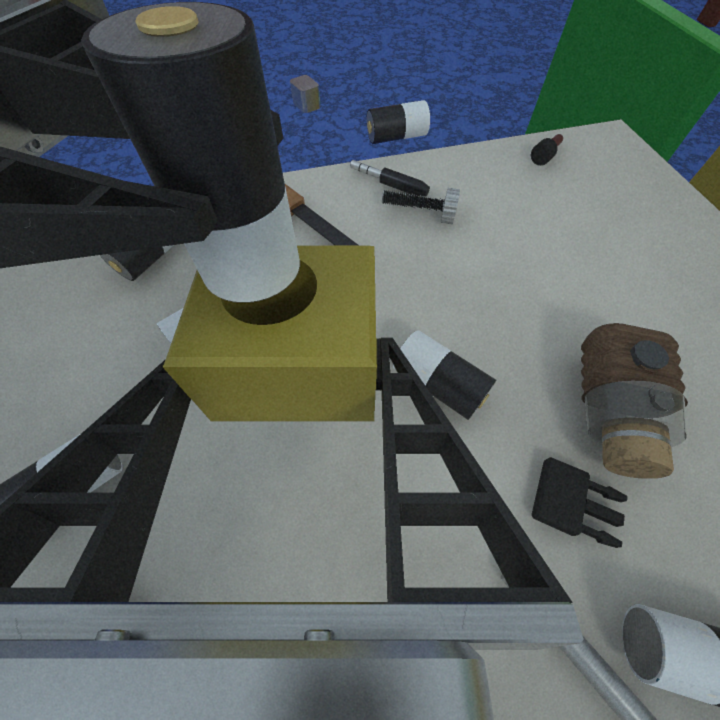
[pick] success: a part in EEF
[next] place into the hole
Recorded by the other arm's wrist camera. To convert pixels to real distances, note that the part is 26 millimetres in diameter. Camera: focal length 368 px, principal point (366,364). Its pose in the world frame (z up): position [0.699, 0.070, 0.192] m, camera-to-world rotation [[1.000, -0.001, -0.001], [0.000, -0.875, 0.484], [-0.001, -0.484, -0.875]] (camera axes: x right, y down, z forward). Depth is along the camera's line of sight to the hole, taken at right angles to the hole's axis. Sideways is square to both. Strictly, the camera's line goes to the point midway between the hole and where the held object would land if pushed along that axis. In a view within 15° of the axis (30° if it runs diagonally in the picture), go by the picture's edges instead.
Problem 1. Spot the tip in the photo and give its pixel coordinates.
(251,266)

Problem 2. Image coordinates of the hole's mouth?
(269,287)

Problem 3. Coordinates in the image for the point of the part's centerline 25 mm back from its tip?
(221,179)

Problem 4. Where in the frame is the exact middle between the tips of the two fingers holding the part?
(245,171)

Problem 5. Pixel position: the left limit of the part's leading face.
(203,279)

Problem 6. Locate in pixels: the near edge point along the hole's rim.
(281,322)

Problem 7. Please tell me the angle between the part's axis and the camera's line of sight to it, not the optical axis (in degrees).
49

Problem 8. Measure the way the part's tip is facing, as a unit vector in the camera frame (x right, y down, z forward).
[0.00, 0.53, 0.85]

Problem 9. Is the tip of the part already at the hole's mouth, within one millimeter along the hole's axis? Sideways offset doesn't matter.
no

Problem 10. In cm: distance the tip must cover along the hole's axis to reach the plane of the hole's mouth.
0.8 cm

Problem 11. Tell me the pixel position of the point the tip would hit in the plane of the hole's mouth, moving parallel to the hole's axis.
(259,287)

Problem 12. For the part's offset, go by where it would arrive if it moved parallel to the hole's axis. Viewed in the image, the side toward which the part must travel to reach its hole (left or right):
Right

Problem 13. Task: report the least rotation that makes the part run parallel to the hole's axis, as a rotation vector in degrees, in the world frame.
[0, 0, 0]

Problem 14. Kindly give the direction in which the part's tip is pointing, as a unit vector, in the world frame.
[0.00, -0.05, -1.00]
